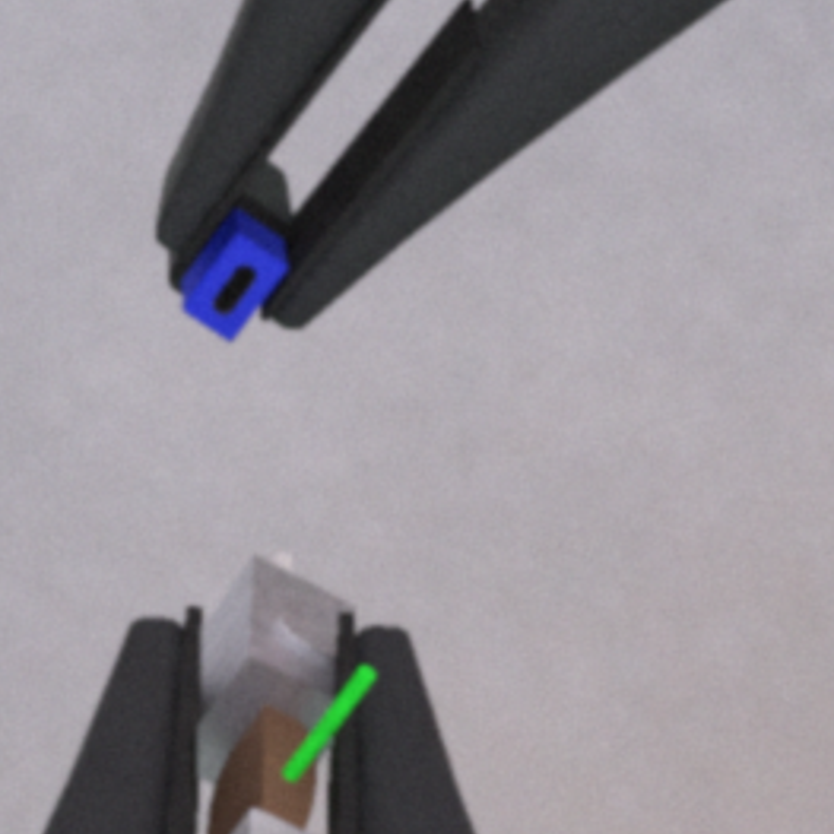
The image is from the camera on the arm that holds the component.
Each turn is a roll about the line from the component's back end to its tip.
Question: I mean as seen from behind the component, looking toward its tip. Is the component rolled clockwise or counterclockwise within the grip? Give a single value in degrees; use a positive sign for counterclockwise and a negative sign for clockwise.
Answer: -29
